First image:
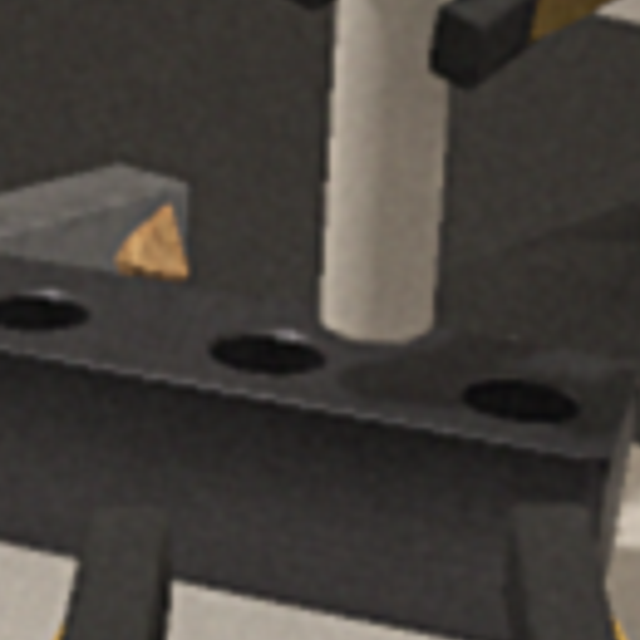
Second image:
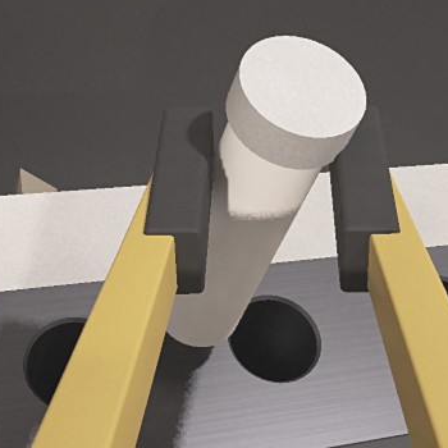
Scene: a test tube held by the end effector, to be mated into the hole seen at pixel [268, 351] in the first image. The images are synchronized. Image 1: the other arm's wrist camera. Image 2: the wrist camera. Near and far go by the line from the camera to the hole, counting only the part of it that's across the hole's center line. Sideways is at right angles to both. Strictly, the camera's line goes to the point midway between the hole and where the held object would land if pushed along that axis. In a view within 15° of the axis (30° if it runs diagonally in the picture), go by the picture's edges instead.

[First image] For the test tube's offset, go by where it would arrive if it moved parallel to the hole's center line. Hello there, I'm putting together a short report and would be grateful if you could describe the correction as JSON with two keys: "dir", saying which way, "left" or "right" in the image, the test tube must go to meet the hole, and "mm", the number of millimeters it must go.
{"dir": "left", "mm": 17}

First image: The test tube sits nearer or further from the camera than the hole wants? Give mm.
Nearer, 9 mm.

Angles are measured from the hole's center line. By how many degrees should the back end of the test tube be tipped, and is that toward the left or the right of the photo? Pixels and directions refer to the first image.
2°, toward the right.

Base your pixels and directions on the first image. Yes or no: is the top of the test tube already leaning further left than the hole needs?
yes
